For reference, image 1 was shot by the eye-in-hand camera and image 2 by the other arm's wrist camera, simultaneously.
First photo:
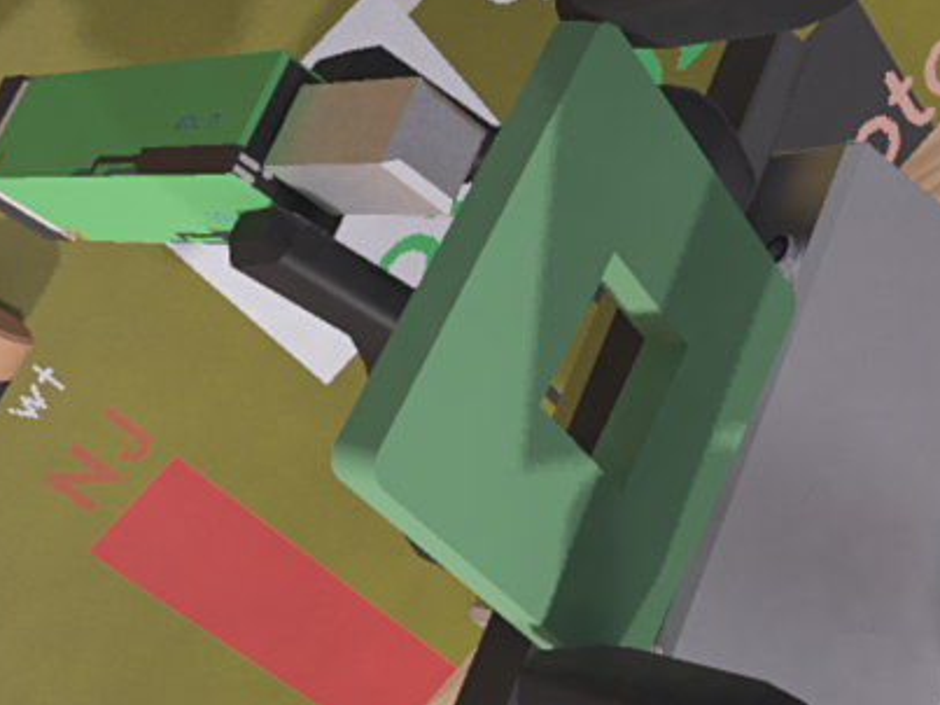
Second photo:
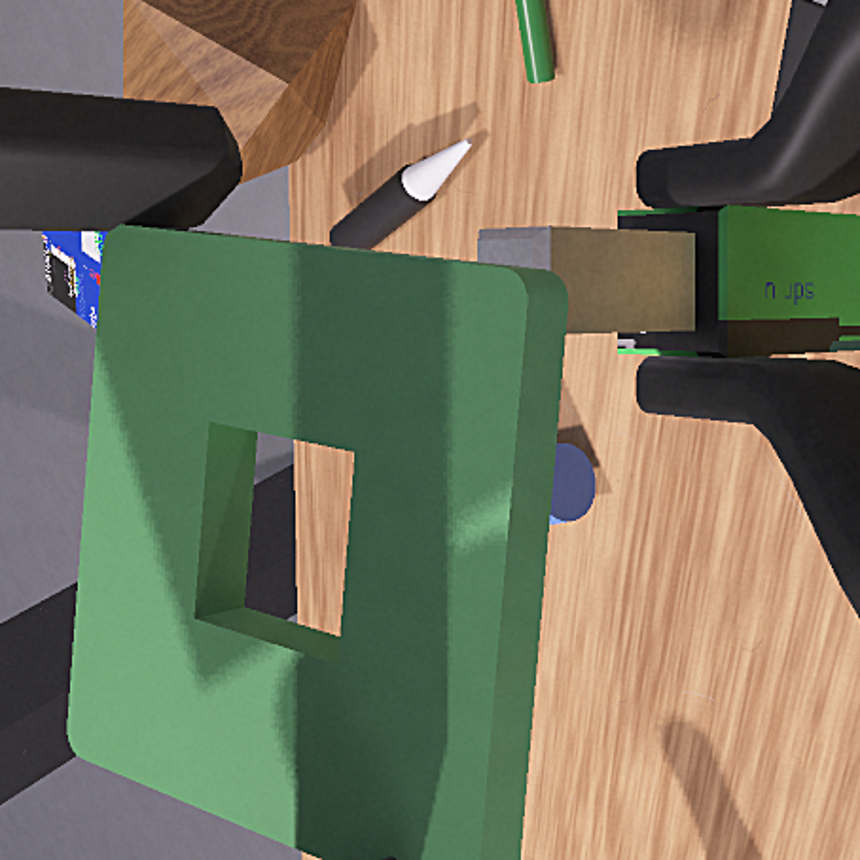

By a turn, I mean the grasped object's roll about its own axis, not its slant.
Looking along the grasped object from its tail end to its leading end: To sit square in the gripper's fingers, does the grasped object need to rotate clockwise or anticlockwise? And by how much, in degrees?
Anticlockwise, 29.7 deg
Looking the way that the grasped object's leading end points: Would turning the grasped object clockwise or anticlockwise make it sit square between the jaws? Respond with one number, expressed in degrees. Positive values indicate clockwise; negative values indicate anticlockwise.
-29.7
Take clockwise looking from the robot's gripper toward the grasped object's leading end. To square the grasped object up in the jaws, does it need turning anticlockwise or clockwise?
Anticlockwise
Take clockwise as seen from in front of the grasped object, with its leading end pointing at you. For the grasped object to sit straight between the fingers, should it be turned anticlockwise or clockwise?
Clockwise
